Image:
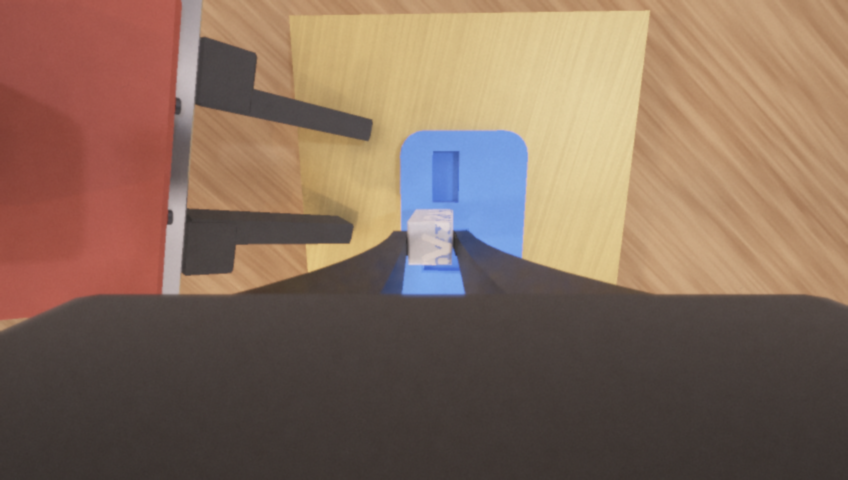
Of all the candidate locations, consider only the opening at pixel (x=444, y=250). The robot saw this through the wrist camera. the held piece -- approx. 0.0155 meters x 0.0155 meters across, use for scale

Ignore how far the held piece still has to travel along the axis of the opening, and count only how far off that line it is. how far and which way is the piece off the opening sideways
4.5 mm left
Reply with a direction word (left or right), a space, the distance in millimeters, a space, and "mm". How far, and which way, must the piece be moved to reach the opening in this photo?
right 4.5 mm
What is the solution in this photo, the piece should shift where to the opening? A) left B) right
B
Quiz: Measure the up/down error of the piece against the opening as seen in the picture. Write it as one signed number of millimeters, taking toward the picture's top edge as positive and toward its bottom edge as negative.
+13.2 mm
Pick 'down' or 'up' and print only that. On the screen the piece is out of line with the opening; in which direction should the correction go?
down
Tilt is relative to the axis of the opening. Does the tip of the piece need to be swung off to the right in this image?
No.
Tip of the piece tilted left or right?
Right
